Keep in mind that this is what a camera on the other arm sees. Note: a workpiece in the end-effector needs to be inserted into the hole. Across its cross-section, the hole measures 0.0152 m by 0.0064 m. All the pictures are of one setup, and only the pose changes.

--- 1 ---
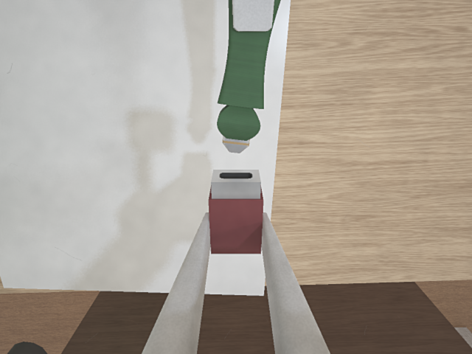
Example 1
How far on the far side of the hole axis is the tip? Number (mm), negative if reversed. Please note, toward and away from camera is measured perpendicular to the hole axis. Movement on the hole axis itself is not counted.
15

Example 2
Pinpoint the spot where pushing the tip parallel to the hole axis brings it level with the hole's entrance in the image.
[234, 163]

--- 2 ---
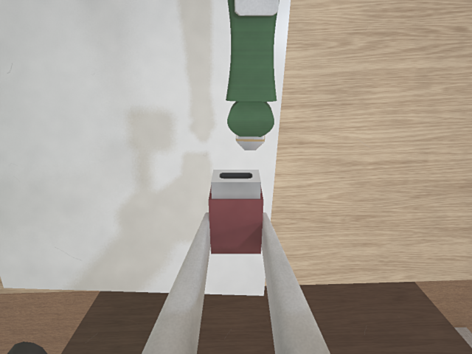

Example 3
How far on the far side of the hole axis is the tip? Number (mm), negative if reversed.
8

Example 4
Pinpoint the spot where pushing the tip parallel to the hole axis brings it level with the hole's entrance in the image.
[249, 169]

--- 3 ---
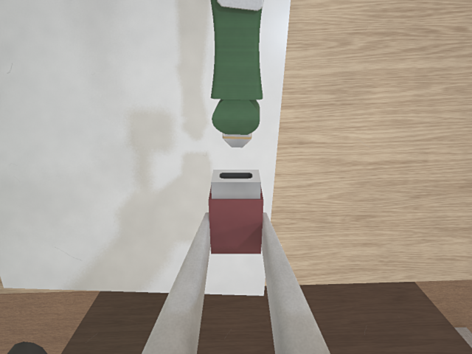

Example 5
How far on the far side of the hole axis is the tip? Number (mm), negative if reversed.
7

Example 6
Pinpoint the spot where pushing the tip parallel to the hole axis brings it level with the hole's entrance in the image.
[237, 169]

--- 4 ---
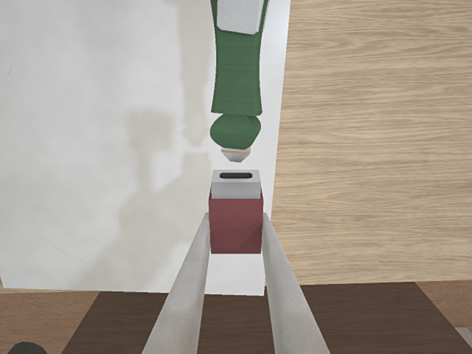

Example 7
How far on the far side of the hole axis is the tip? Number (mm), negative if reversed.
5

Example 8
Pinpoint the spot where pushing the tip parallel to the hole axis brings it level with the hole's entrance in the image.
[235, 170]

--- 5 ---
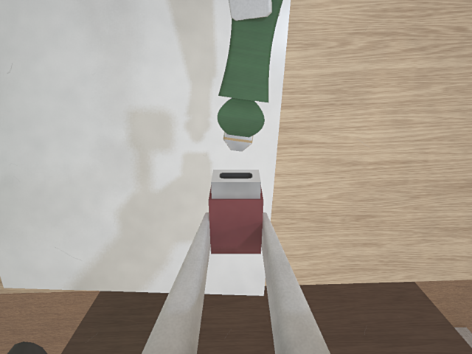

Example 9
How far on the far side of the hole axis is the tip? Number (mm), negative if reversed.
5

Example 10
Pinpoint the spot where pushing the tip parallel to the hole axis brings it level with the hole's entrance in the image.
[236, 171]

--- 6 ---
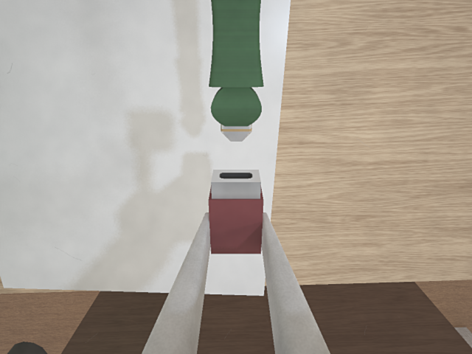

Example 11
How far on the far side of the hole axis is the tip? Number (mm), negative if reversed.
0

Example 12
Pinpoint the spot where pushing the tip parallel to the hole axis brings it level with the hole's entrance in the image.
[236, 175]

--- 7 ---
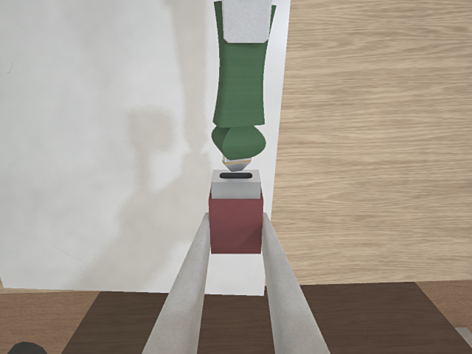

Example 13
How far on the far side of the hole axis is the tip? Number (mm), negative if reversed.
3

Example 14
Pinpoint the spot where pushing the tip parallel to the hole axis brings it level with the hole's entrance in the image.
[236, 172]

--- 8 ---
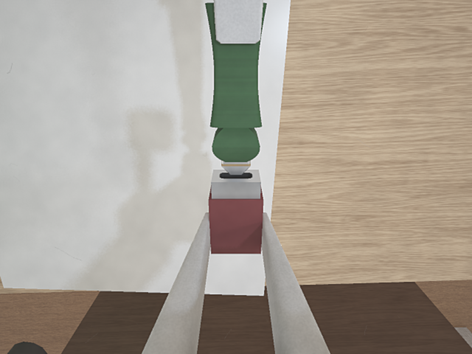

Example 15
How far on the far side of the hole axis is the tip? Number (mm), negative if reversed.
0

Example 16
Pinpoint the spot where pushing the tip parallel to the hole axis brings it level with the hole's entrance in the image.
[236, 175]
